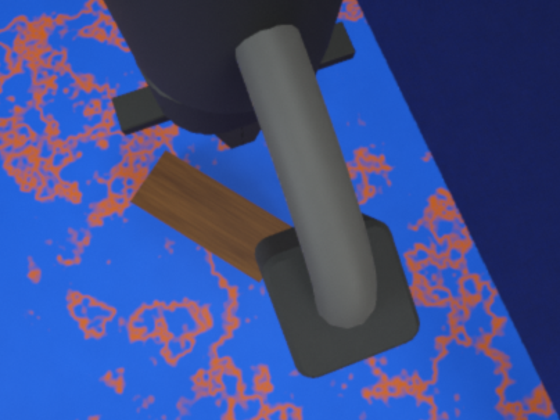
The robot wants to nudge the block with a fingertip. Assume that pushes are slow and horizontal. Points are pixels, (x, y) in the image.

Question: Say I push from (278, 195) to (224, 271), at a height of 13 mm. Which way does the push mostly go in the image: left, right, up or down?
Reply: down

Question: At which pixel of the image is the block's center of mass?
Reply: (212, 217)

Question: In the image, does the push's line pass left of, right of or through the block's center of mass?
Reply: Right of it

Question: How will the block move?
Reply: It slides, and turns clockwise by about 50° (seen from above).
